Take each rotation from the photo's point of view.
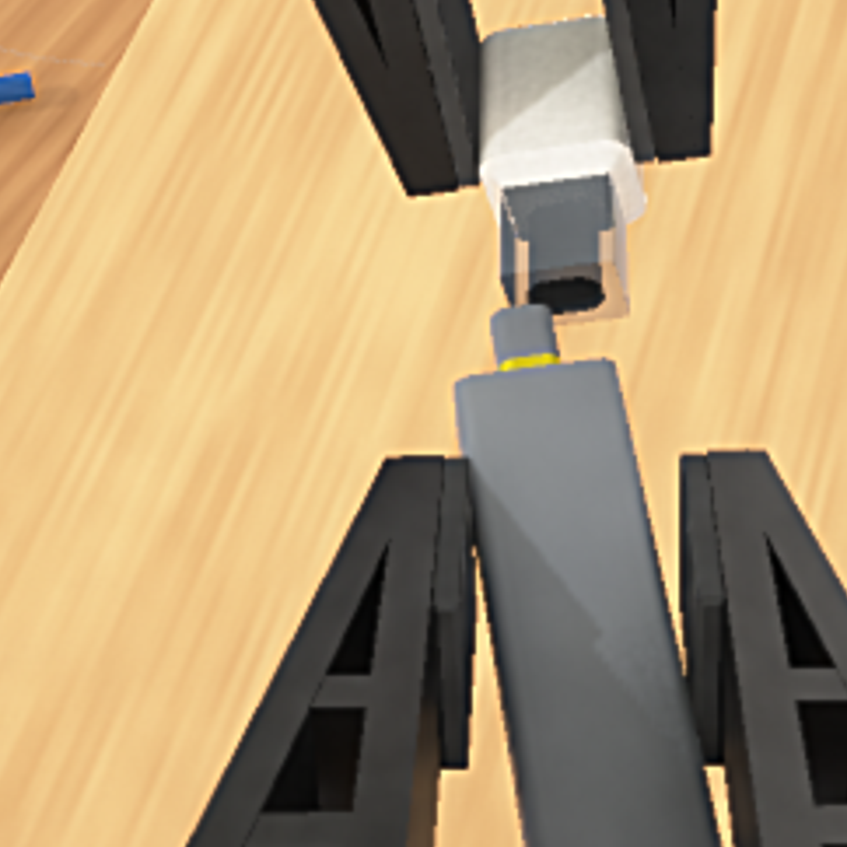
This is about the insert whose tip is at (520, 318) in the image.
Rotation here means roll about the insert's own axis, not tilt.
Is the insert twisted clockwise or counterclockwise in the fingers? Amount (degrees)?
Clockwise, 1 degree
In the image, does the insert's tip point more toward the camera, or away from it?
Away
